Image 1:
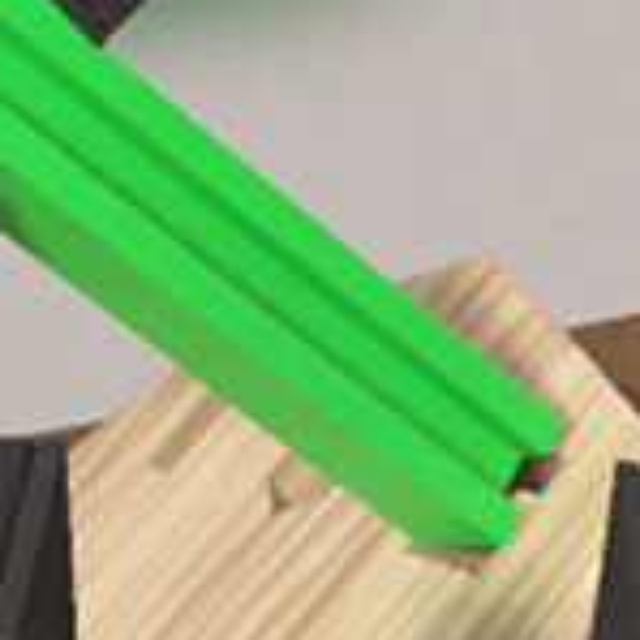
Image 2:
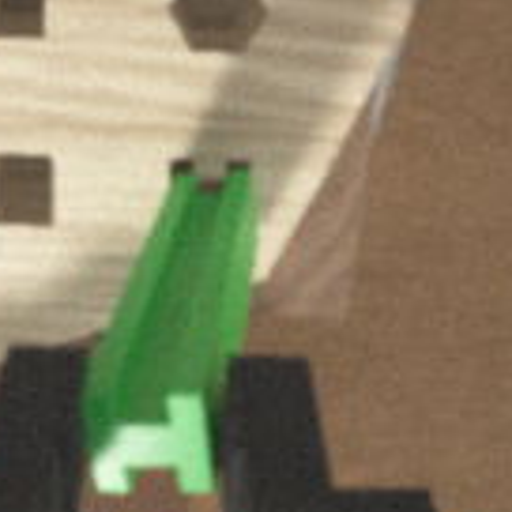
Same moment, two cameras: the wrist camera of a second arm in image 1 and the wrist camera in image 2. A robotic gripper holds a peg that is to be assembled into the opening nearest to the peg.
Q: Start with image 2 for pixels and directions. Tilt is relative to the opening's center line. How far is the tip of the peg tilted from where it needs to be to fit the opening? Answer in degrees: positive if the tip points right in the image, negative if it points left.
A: +9°
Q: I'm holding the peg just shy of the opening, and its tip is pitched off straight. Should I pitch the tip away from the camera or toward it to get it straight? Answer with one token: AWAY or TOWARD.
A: TOWARD
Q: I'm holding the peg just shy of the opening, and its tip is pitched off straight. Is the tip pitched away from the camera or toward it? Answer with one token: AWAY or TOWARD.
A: AWAY
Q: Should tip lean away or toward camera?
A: toward
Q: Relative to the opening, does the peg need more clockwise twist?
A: Yes.
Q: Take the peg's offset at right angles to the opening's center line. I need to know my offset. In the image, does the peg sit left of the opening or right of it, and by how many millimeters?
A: Right of it, 2.0 mm
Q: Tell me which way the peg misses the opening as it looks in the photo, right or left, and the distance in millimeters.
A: Right, 2.0 millimeters
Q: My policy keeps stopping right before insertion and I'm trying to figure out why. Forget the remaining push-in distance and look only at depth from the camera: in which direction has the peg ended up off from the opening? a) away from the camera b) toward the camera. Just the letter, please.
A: a
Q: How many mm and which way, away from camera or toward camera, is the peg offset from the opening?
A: 2.1 mm away from the camera.
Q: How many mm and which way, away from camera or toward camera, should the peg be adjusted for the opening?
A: 2.1 mm toward the camera.
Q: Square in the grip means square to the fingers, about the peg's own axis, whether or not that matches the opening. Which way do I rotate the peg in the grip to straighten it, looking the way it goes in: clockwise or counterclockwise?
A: clockwise
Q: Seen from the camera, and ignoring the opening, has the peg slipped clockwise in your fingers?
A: No
